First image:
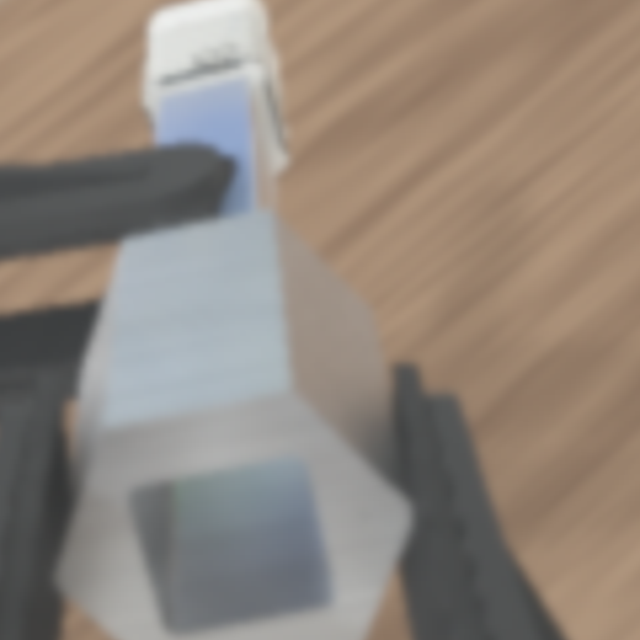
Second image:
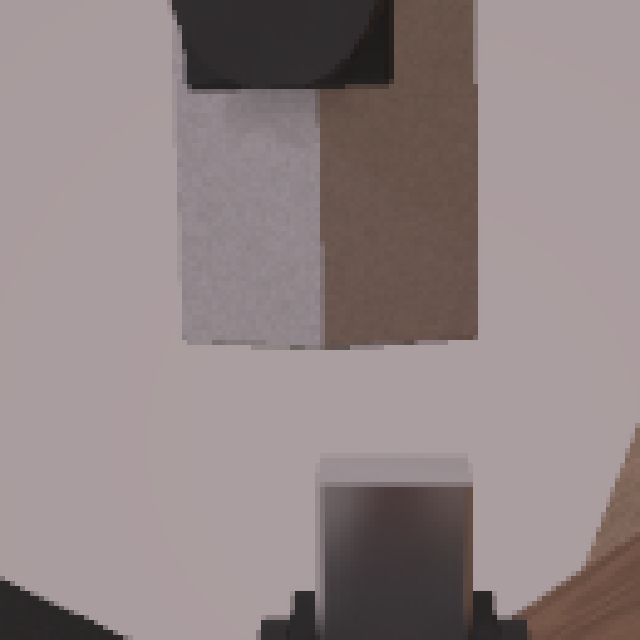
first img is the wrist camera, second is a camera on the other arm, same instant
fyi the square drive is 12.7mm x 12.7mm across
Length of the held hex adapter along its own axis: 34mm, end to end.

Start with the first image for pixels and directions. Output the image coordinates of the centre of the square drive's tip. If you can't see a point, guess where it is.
[216, 334]

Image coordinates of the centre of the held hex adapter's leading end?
[226, 338]

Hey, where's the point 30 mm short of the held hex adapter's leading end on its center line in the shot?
[232, 516]

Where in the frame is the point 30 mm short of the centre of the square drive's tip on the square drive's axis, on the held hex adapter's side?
[217, 500]

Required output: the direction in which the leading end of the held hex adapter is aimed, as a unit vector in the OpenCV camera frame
[-0.01, -0.37, 0.93]

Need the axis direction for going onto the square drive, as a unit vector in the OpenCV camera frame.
[0.00, -0.39, 0.92]

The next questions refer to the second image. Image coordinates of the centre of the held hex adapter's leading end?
[335, 331]

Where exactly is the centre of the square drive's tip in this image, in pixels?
[393, 469]

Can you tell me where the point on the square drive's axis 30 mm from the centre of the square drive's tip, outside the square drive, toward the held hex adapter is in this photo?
[393, 99]

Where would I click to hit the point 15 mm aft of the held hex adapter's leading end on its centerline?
[331, 147]

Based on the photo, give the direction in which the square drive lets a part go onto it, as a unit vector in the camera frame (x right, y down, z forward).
[0.00, 0.98, 0.19]

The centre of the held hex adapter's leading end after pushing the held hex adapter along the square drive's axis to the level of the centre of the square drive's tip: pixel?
[336, 463]

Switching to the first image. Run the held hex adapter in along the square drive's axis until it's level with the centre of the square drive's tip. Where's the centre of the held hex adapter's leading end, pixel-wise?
[225, 285]

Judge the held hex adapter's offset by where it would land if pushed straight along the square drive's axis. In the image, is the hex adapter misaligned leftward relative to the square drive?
No

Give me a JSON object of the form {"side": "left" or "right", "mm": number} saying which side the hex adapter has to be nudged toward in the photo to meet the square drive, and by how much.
{"side": "left", "mm": 0.9}

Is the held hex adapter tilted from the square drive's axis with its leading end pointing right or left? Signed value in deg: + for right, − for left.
0

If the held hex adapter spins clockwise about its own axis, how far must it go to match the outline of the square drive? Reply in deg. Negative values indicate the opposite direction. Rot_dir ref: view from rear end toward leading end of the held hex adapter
-2

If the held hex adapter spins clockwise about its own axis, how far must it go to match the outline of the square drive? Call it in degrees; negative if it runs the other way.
-2

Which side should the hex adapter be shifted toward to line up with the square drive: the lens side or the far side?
the far side

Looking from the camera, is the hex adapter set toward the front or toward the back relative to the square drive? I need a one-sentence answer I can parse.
It is set toward the front.

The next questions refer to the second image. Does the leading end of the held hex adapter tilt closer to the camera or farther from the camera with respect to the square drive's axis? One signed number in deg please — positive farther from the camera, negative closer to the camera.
-1

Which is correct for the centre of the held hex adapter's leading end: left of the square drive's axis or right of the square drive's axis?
left

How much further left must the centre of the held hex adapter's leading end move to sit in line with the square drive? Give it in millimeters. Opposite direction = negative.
-4.8

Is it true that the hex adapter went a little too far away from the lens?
Yes
